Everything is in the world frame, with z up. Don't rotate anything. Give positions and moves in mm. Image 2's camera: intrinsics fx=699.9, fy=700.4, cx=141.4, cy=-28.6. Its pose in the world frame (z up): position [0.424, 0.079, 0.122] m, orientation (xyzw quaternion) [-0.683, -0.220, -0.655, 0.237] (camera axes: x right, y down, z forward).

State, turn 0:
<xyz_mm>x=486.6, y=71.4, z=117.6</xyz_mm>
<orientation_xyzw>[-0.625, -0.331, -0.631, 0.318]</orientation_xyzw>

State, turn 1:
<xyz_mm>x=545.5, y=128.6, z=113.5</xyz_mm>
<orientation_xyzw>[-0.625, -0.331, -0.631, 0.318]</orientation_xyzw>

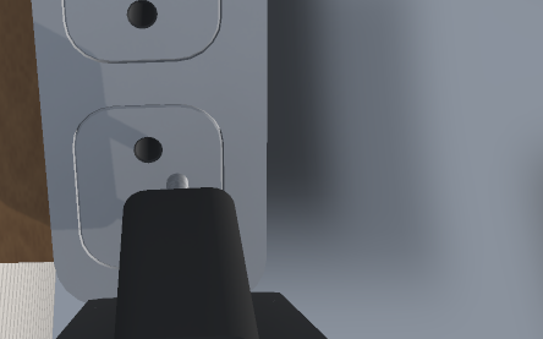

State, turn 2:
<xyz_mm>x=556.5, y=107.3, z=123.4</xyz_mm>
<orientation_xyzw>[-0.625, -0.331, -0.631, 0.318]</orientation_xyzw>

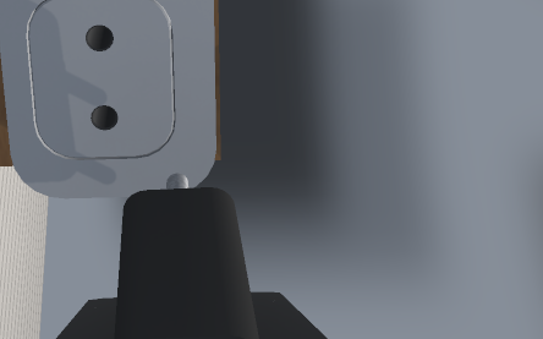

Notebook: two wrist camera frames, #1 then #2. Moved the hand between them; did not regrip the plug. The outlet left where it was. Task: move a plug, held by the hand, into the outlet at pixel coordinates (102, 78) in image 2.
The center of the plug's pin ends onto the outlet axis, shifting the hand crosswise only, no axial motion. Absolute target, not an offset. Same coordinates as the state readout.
x=536.9, y=122.4, z=107.5
